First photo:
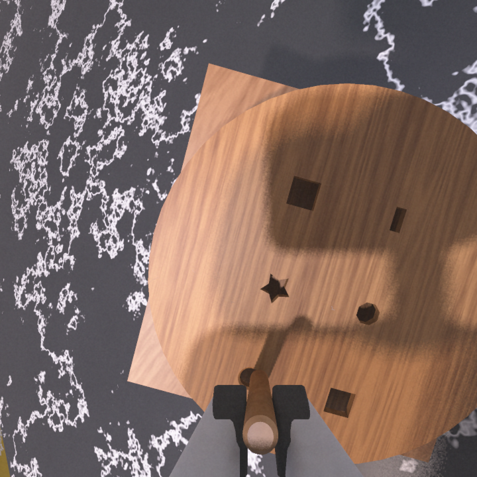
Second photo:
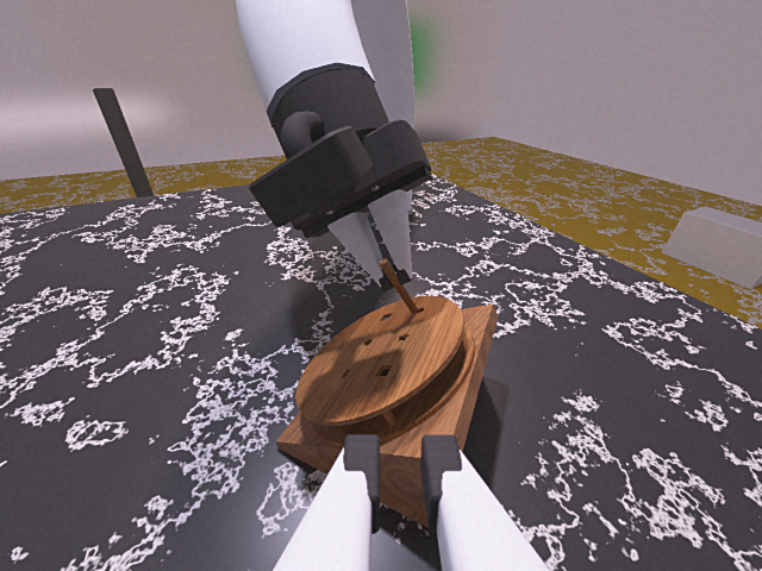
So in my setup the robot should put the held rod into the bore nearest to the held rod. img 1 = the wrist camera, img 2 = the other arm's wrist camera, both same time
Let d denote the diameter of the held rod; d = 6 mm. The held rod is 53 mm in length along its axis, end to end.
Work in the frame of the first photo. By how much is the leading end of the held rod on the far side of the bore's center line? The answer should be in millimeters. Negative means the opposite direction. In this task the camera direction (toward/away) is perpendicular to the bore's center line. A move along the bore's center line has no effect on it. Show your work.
The first photo: tip at [259, 378], bore at [249, 378]
The second photo: tip at [414, 311], bore at [419, 310]
Let g be the gap along the axis, d the offset away from the first photo's camera, and s the offset to the right in the first photo
s ≈ 3.1 mm
In the first photo it looks 0.2 mm out along the axis: 0.47 g + 0.88 d - 0.03 s = 0.2
In the second photo it looks 1.0 mm out along the axis: 0.91 g + 0.41 d + 0.11 s = 1.0
Solving: g = 0.8 mm, d = -0.1 mm
So: -0.1

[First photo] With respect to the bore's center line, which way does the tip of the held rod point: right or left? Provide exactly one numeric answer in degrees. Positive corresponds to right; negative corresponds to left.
1

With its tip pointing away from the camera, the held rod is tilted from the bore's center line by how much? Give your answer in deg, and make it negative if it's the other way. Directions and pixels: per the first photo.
19

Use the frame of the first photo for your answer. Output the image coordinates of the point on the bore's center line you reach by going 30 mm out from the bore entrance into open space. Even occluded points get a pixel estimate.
[252, 443]

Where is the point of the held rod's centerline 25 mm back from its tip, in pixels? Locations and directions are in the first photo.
[259, 396]

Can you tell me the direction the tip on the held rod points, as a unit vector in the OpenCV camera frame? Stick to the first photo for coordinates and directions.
[0.05, 0.24, 0.97]

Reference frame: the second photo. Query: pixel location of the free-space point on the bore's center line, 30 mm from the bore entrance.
[401, 276]

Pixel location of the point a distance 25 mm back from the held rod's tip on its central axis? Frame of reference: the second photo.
[400, 289]

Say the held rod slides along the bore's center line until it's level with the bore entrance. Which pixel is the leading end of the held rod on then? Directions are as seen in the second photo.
[415, 312]

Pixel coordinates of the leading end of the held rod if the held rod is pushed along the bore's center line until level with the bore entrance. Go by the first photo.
[259, 377]

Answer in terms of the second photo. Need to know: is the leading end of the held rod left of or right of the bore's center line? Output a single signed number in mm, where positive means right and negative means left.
-3.1

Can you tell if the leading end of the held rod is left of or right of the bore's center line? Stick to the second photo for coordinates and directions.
left
